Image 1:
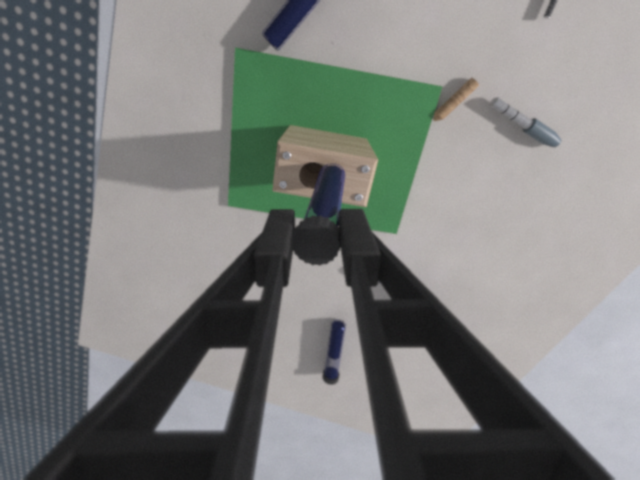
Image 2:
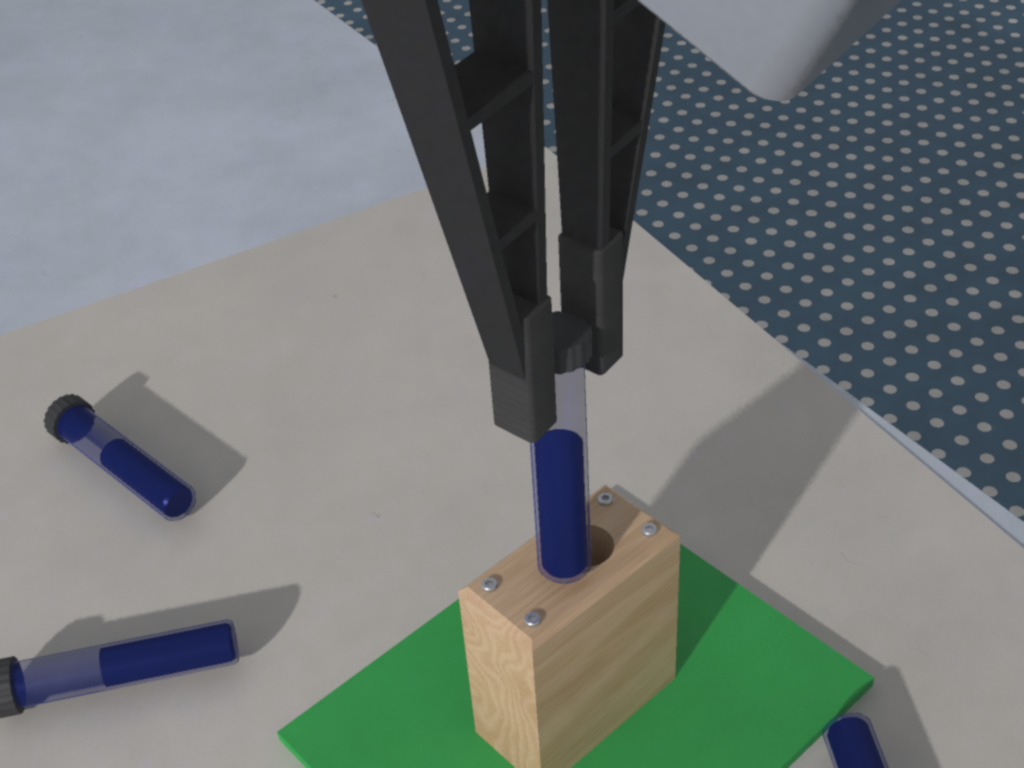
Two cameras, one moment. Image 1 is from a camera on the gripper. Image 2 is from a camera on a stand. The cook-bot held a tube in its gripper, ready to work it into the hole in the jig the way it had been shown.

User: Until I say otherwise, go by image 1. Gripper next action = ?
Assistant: Tilt the tube's rear end 5° right and 5° to the near side, pivoting on its leading end. Shift the tube 10.2 mm left and 1.8 mm to the far side. Then guide it straight in.
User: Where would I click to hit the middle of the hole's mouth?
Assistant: (312, 175)
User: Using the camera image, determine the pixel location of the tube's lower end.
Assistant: (332, 174)
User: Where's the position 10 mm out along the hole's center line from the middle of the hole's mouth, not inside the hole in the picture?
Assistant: (311, 181)
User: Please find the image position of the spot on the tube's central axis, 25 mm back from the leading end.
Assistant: (327, 194)
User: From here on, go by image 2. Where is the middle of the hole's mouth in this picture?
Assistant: (585, 545)
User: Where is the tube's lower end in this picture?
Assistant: (564, 566)
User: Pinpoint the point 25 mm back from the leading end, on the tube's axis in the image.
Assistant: (560, 486)
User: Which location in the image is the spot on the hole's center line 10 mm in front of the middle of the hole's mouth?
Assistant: (584, 517)
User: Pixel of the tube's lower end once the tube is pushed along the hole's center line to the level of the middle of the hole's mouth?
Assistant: (565, 573)
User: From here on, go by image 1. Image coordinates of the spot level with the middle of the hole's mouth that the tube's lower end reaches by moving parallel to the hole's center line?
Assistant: (332, 173)
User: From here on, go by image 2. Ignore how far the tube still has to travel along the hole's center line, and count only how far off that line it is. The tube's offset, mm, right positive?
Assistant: -5.3 mm
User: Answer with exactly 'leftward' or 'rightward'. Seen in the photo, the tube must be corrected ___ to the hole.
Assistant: rightward
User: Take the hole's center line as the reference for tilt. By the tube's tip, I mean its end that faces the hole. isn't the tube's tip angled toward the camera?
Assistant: yes
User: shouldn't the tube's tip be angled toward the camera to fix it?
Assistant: no
